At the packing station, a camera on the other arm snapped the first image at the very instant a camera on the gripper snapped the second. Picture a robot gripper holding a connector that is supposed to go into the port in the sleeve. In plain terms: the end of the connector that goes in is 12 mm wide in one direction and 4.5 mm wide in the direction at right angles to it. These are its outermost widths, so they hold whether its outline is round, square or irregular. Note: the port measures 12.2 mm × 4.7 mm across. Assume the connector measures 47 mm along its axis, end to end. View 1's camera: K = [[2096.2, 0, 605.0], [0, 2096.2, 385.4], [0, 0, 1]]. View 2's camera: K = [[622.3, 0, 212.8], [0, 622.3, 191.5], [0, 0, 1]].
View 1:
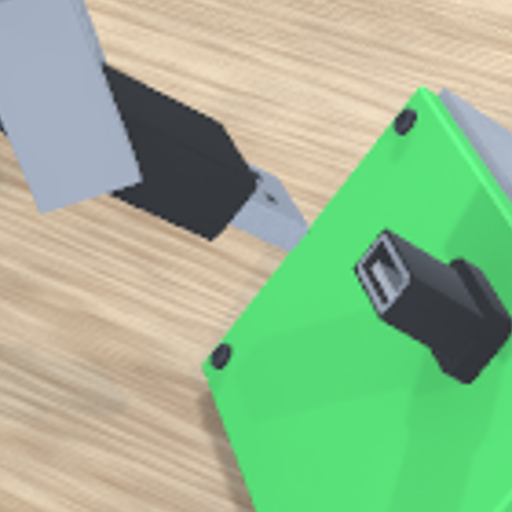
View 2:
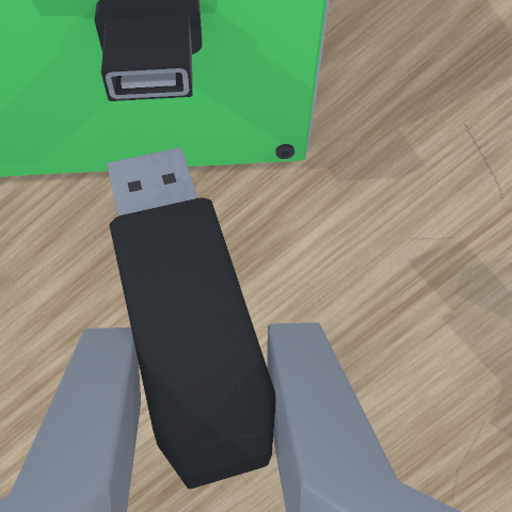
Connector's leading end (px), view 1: (284, 214)
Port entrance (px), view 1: (383, 273)
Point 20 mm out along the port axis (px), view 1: (267, 204)
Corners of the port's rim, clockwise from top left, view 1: (381, 239), (405, 281), (384, 307), (361, 265)
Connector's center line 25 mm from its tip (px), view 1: (140, 144)
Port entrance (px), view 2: (147, 83)
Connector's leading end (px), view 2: (145, 162)
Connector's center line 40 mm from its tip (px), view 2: (212, 410)
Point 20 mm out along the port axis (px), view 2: (144, 176)
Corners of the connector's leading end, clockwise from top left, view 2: (106, 161), (181, 145), (182, 163), (109, 179)
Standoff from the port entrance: 17.2 mm
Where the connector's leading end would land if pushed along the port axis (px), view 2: (148, 83)
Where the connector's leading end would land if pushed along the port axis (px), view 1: (383, 273)

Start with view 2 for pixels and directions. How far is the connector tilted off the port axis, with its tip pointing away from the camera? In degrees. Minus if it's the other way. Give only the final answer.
2

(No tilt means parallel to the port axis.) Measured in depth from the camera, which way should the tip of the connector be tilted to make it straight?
Toward the camera

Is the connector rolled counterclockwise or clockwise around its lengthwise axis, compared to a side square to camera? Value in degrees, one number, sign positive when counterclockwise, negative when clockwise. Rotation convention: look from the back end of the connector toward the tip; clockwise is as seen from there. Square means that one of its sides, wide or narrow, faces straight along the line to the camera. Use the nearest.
-4

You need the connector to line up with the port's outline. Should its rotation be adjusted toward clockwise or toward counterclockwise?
It should be adjusted toward counterclockwise.

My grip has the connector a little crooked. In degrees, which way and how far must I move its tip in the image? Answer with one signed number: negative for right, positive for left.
-13°
